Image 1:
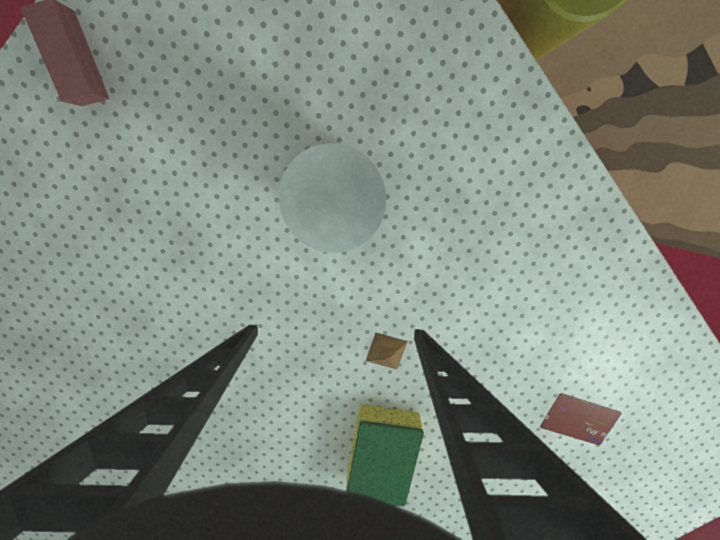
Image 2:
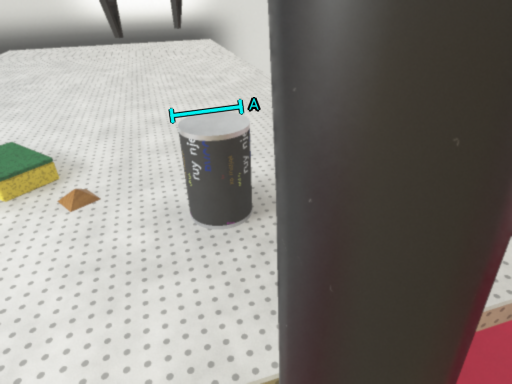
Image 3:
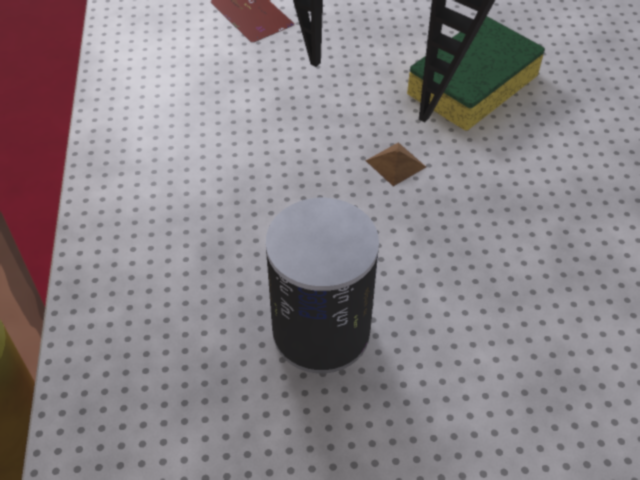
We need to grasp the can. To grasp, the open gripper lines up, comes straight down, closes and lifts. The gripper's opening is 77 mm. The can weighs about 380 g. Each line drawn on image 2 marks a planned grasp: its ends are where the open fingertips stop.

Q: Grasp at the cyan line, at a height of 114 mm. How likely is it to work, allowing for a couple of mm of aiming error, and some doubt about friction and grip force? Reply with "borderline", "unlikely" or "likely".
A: unlikely

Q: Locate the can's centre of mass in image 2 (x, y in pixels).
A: [218, 170]
